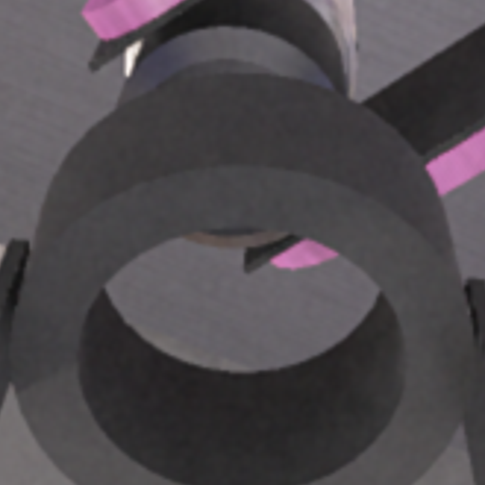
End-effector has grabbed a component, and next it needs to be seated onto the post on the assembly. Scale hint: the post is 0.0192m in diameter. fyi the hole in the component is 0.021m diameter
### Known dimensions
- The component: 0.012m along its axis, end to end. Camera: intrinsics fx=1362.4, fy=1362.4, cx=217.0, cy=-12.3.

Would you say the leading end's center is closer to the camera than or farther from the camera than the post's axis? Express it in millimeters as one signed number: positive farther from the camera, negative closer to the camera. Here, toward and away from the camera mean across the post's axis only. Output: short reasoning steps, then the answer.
Leading end at (242, 254), post at (227, 149)
Gap along the axis ≈ 11.5 mm
Pushed straight on, it lands at (250, 189)
Its miss has a component of 36.1 px farther from the camera
Scale that way ≈ 11.65 px/mm
Offset = 36.1 / 11.65 = 3.1 mm
So: 3.1
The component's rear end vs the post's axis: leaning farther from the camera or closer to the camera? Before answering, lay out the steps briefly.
Leading end at (242, 254)
10 mm back along its center line: (241, 342)
If it were straight, that would be at (234, 323)
The difference has a component of 18.5 px farther from the camera
At about 13.8 px/mm, that's 18.5 / 13.8 = 1.3 mm
Its rear end leans asin(1.3 / 10) = 7° that way, so its leading end points closer to the camera
So: Farther
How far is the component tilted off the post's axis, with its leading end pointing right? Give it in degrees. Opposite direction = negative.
-4
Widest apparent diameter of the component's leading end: 410 px
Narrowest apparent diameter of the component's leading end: 344 px
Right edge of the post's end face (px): (321, 163)
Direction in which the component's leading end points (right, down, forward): [0.02, -0.40, 0.92]
